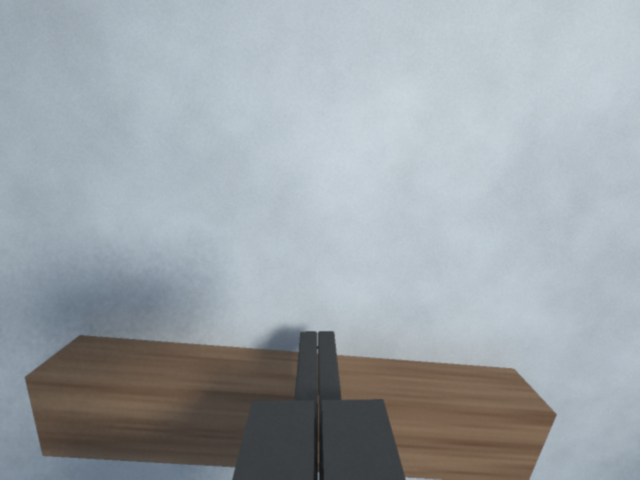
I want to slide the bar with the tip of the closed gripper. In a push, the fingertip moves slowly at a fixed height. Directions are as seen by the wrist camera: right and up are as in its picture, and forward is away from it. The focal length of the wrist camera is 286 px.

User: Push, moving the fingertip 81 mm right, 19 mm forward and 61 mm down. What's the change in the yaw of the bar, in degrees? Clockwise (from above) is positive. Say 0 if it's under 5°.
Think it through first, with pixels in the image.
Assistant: The push goes from (317, 340) to (480, 449).
In the image, it goes mostly right.
The center of mass is at (299, 408). Projected to the push's height, it's at (298, 421).
The push's line passes above the center of mass.
Pushing right, above the center of mass, turns it clockwise.
Answer: 14

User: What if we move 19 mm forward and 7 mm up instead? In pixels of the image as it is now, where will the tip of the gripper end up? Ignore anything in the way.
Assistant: (317, 313)

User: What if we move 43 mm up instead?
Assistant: (317, 239)
